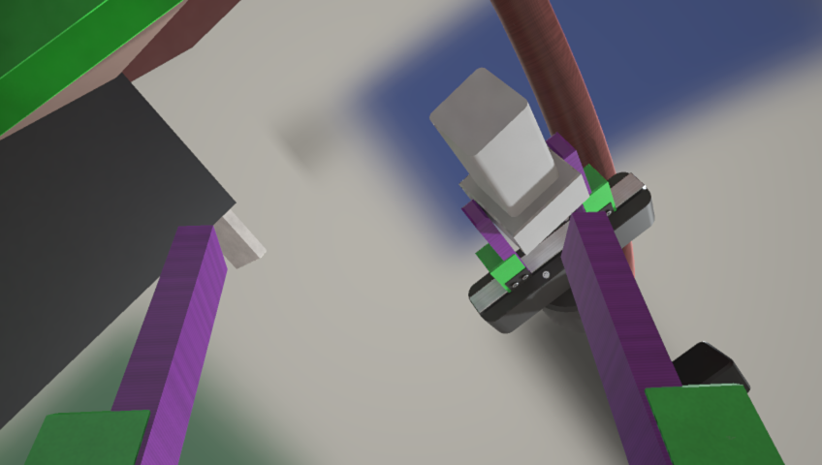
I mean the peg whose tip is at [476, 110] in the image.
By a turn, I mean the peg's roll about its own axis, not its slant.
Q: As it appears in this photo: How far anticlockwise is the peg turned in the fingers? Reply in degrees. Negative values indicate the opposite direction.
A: +6
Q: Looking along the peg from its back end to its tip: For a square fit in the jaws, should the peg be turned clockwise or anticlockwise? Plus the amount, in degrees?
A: 6° anticlockwise
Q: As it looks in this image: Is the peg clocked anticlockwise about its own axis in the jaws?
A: Yes
